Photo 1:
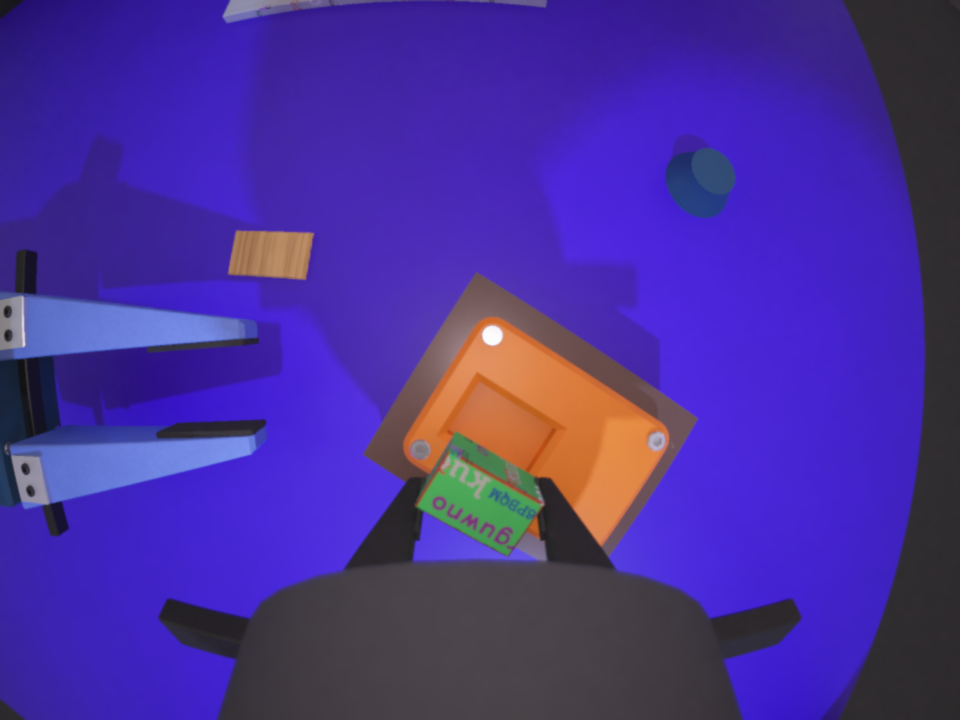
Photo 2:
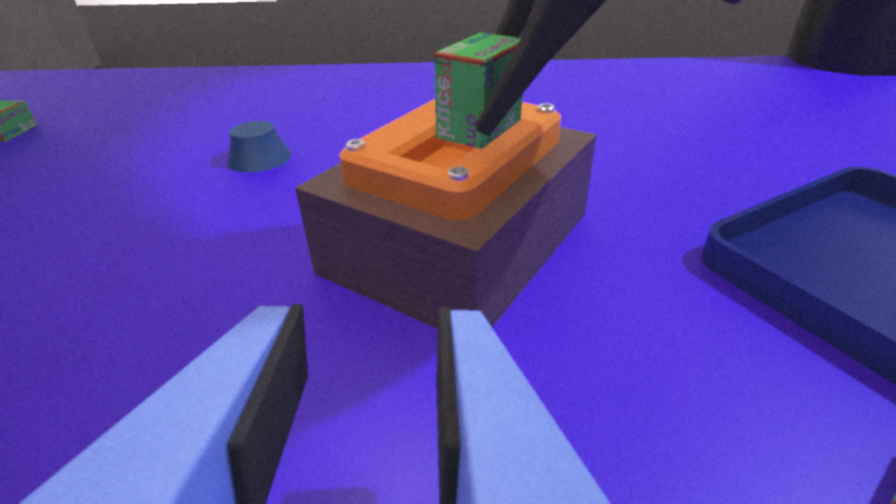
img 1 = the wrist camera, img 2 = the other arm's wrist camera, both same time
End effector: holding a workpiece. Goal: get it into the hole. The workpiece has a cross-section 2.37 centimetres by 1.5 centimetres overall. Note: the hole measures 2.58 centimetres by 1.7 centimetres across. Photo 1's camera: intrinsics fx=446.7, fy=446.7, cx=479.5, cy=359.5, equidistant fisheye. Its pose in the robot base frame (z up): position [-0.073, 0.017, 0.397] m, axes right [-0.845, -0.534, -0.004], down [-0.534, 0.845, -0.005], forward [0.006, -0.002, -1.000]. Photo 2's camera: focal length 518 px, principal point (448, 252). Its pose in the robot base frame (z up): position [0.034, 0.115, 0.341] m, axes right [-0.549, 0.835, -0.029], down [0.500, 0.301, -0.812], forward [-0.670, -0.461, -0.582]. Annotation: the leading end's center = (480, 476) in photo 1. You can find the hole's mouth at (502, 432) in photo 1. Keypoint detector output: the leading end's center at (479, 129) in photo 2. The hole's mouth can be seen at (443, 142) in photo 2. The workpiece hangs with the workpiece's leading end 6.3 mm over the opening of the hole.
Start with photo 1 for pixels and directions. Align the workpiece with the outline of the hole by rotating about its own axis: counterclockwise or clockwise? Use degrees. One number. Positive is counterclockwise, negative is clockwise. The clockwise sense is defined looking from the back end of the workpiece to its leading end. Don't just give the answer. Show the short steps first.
Across its leading end, its midline runs from (443, 455) to (517, 497)
Matched to the hole, that would run from (443, 454) to (516, 498)
So it's rolled about 1° counterclockwise
Final answer: -1
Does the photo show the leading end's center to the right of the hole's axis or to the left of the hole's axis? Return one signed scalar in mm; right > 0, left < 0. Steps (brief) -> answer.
Leading end at (480, 476), hole at (502, 432)
Gap along the axis ≈ 6.3 mm
Pushed straight in, it lands at (480, 471)
Its miss has a component of 21.7 px left
Scale that way ≈ 3.63 px/mm
Offset = 21.7 / 3.63 = 6.0 mm
Final answer: -6.0
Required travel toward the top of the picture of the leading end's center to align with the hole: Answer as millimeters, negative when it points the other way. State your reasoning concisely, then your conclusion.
Leading end at (480, 476), hole at (502, 432)
Gap along the axis ≈ 6.3 mm
Pushed straight in, it lands at (480, 471)
Its miss has a component of 38.2 px toward the bottom of the picture
Scale that way ≈ 3.53 px/mm
Offset = 38.2 / 3.53 = 10.8 mm
Final answer: 10.8
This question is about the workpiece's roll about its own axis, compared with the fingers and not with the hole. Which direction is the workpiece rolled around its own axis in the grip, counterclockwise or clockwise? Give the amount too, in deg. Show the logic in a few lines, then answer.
Across its leading end, its midline runs from (443, 455) to (517, 497)
Square in the fingers, that would run from (437, 476) to (523, 476)
So it's rolled about 31° clockwise
Final answer: 31 degrees clockwise
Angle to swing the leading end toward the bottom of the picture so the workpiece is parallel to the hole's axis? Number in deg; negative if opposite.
1
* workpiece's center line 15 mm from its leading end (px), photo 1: (479, 494)
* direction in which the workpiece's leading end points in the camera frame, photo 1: [0.01, -0.02, 1.00]
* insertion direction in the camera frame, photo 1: [0.00, 0.00, 1.00]
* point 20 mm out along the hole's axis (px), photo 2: (441, 76)
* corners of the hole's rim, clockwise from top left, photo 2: (395, 152), (443, 123), (488, 133), (443, 164)
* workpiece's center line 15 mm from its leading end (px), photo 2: (481, 77)
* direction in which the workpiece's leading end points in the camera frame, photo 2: [0.01, 0.81, 0.59]
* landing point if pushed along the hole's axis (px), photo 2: (479, 150)
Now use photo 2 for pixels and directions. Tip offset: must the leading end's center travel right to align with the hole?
no
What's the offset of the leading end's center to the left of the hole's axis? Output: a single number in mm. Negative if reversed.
-10.8
